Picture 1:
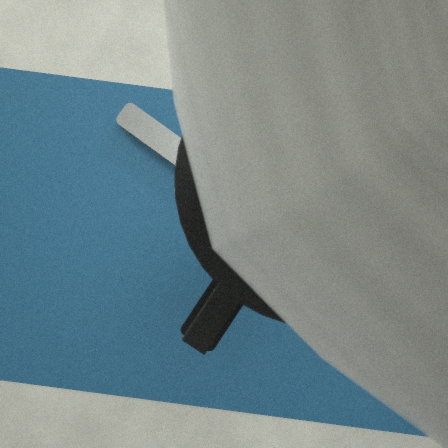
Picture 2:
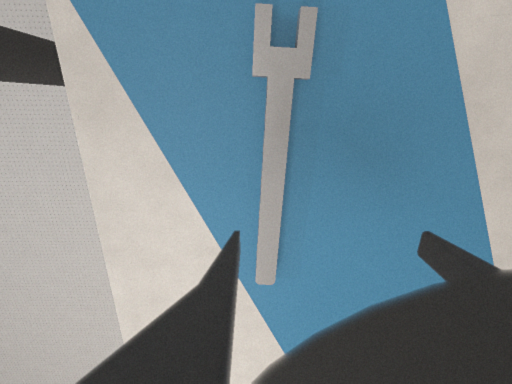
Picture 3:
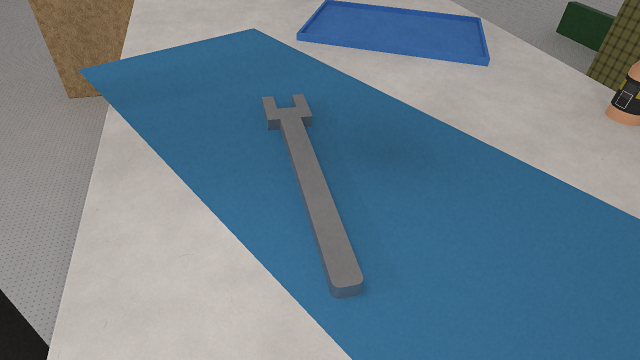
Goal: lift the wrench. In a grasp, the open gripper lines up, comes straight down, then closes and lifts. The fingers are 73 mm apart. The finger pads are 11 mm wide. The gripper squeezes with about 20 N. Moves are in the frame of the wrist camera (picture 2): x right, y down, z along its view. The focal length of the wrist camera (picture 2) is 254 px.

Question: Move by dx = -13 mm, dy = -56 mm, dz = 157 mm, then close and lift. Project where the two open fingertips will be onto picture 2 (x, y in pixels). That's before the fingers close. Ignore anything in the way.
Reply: [237, 157] and [308, 157]

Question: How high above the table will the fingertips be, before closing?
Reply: 6 mm

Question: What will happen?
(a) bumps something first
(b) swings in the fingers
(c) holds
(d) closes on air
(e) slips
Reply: c
